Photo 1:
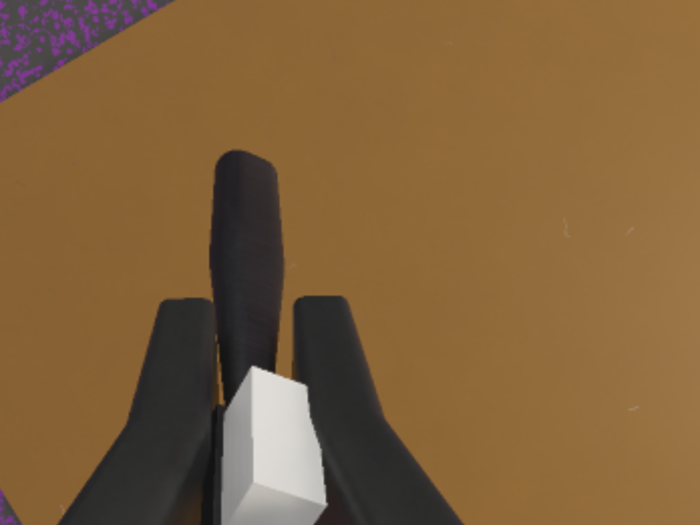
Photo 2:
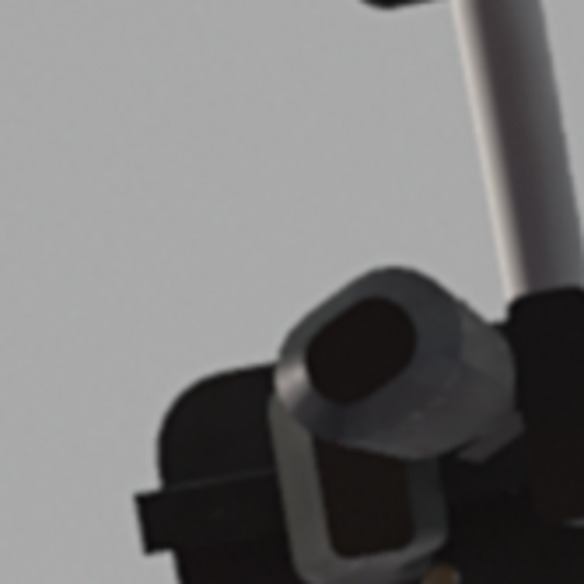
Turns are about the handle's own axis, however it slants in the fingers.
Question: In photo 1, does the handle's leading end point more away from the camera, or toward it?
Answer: away

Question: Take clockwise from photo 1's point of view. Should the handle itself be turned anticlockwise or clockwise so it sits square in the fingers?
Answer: anticlockwise

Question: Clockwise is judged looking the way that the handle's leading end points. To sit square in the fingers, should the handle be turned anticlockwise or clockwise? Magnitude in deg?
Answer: anticlockwise, 26°

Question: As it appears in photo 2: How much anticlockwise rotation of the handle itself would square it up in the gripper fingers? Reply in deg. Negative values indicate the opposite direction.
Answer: -26

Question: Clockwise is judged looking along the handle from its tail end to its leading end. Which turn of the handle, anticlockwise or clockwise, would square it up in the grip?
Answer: anticlockwise
